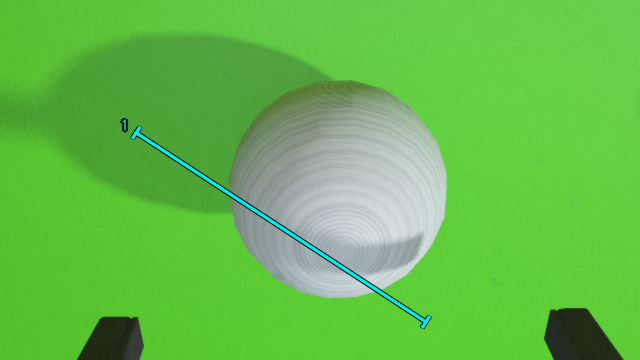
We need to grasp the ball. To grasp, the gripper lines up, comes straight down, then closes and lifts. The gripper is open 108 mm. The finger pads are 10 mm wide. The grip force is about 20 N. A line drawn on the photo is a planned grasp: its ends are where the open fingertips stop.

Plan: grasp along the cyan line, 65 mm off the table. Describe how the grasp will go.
It slips out of the fingers as they lift.
